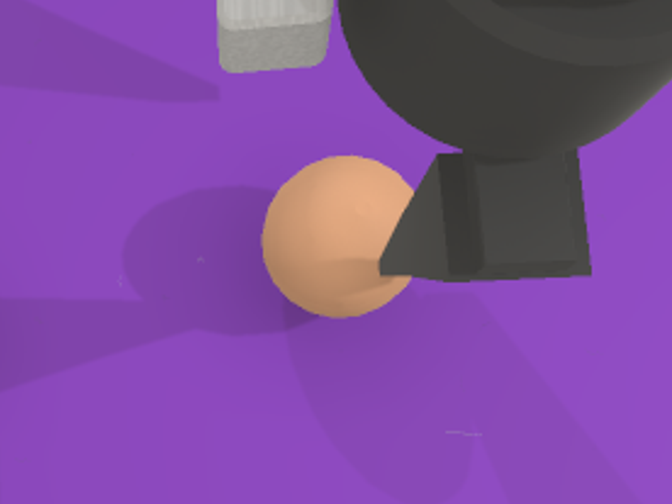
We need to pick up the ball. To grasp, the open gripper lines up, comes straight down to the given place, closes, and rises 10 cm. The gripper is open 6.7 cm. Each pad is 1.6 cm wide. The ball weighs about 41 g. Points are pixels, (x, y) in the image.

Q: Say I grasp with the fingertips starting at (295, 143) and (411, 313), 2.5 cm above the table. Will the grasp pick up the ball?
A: Yes.
